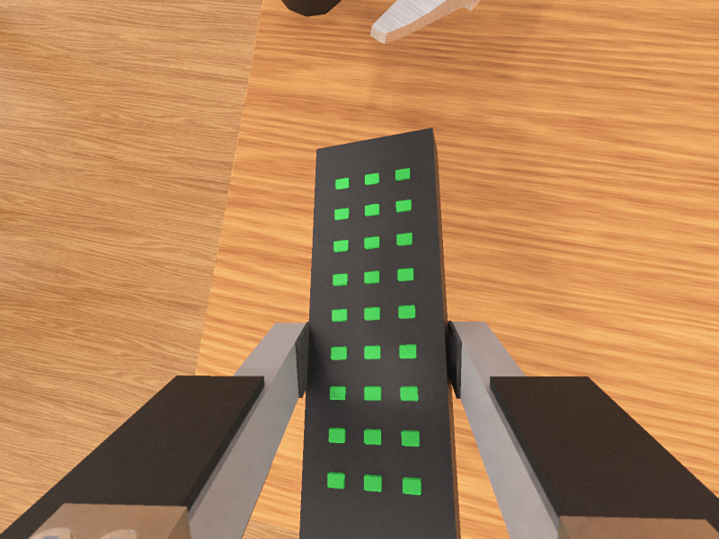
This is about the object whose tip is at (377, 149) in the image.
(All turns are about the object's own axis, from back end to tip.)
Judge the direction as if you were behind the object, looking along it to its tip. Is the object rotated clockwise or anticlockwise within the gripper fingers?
Anticlockwise
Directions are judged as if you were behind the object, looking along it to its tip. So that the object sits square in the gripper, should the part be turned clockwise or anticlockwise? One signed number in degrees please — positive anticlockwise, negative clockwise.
-13
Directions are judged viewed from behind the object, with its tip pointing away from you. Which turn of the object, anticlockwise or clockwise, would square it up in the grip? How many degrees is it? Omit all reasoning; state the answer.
13 deg clockwise
